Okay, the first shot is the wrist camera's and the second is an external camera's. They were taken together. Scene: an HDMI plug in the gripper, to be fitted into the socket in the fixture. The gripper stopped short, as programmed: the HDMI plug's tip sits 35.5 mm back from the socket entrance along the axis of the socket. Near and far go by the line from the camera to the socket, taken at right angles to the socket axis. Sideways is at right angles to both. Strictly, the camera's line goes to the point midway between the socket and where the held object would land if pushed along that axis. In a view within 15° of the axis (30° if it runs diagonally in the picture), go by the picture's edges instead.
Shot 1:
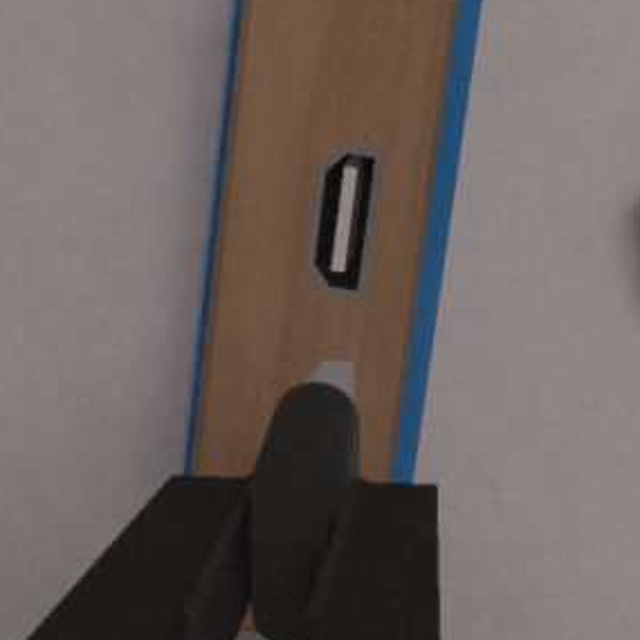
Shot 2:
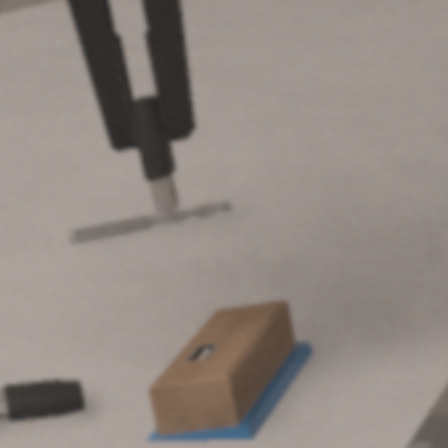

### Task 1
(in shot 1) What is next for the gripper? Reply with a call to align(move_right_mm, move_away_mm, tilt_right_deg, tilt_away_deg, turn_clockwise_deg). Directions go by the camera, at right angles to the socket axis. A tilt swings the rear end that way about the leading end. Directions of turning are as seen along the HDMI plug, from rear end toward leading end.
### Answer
align(-7.2, -9.3, -2, -2, 7)
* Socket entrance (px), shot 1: [343, 221]
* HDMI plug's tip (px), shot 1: [328, 433]
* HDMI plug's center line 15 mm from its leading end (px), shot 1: [309, 498]
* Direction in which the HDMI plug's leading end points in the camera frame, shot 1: [-0.07, -0.33, 0.94]
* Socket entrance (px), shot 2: [202, 352]
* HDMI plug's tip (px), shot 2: [168, 209]
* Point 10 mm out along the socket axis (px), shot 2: [194, 314]
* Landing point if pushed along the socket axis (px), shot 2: [196, 343]
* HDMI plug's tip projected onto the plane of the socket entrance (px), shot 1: [370, 328]
